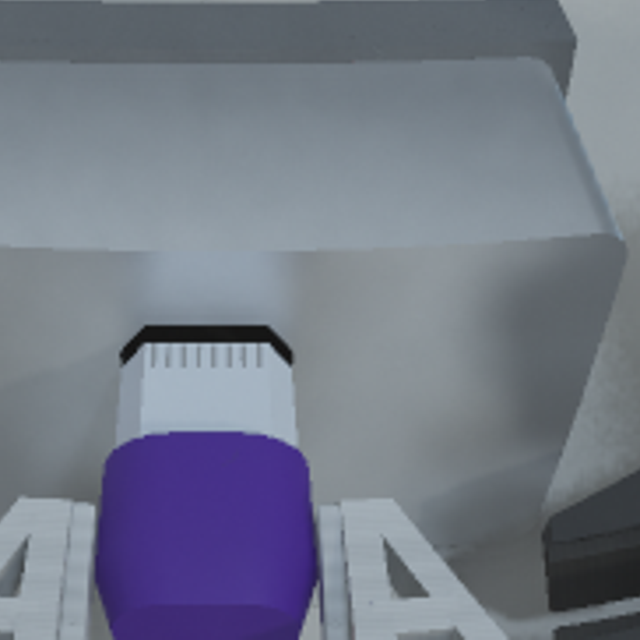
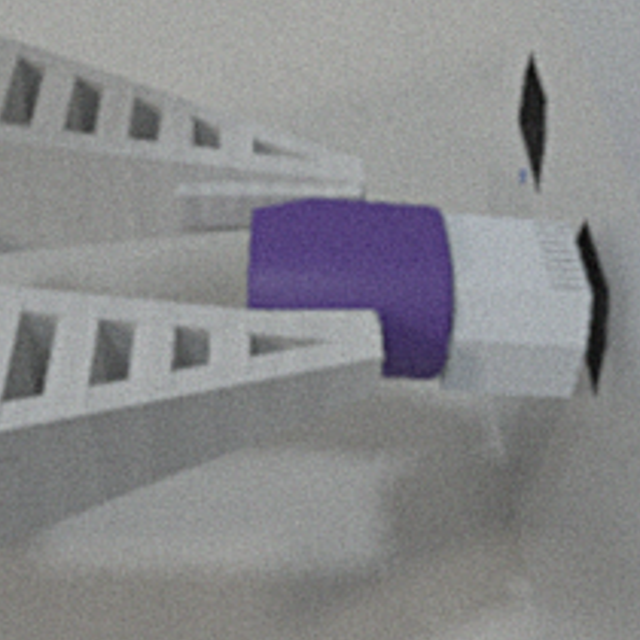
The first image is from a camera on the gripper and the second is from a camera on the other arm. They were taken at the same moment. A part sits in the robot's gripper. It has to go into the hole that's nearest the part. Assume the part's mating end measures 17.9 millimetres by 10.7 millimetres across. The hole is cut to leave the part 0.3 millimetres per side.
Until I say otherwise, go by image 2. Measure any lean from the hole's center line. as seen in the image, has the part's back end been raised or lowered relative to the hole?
it's been raised.

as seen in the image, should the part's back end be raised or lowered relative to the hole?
it should be lowered.

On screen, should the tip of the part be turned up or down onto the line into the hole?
up

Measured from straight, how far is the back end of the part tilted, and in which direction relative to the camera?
2°, toward the camera

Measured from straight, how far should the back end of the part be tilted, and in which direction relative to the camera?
2°, away from the camera
